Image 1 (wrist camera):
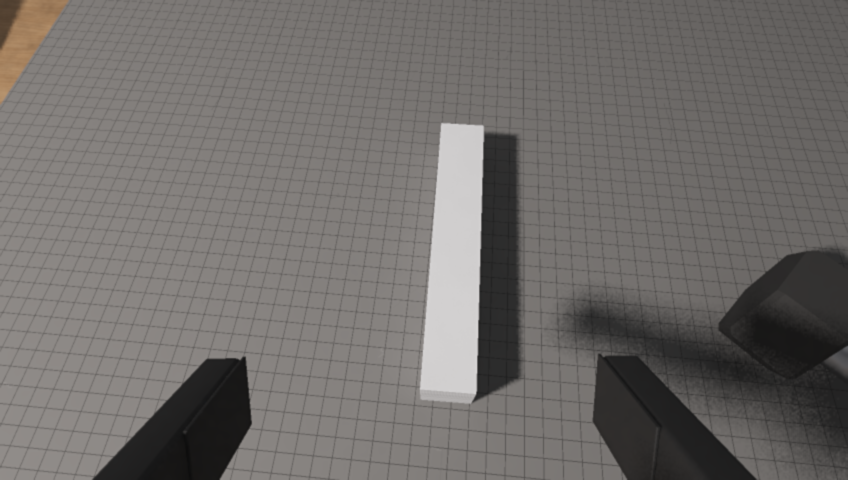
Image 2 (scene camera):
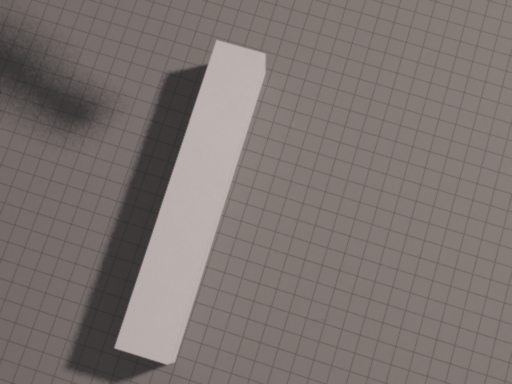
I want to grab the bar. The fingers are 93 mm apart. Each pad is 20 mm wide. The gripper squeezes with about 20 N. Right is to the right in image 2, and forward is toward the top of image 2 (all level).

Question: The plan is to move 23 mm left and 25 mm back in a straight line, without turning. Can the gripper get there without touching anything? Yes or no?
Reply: Yes
